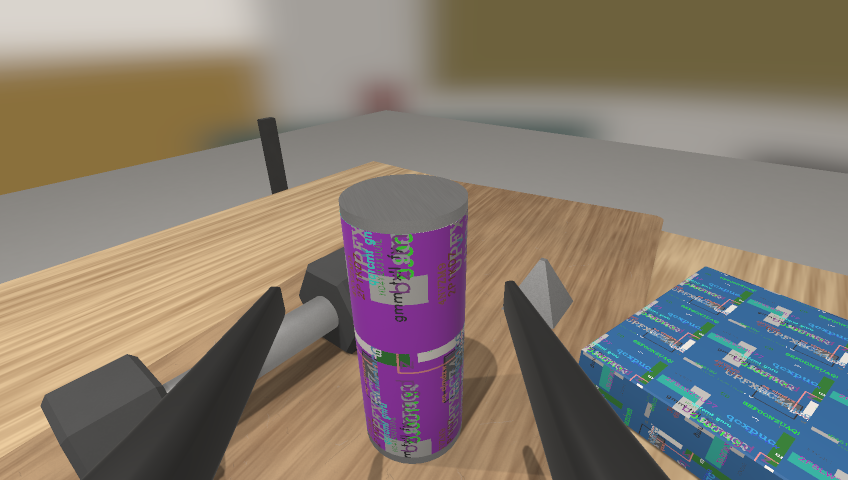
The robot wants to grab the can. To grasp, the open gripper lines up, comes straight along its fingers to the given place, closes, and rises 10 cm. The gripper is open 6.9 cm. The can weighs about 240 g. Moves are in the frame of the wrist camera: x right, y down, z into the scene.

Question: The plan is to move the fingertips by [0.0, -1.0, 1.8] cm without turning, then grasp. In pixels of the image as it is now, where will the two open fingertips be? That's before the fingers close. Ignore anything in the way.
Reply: [300, 263] and [494, 258]

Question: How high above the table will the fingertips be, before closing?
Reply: 12.1 cm

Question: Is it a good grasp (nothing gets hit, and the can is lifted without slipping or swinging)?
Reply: No
